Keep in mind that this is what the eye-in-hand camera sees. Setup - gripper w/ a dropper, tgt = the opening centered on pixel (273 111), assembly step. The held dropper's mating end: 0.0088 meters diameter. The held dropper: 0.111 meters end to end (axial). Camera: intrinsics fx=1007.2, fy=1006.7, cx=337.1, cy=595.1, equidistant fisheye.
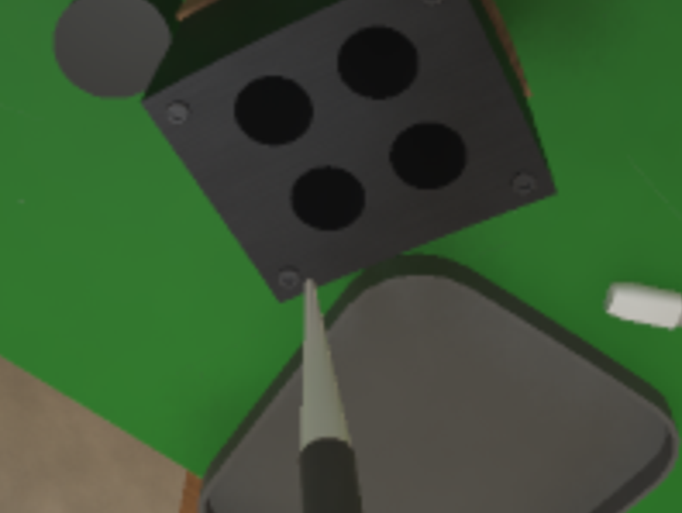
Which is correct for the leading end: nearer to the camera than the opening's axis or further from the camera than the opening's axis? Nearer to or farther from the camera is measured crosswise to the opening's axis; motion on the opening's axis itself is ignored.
Further
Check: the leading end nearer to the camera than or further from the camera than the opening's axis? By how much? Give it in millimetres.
Further, 35.6 mm
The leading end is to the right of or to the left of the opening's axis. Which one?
Right
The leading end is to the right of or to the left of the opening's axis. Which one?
Right
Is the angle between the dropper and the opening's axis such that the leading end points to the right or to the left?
Left
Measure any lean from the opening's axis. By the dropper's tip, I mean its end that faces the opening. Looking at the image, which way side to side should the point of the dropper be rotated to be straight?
Right
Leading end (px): (309, 282)
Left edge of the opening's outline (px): (234, 106)
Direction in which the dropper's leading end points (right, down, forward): [-0.07, -0.77, 0.63]
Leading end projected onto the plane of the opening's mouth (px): (311, 267)
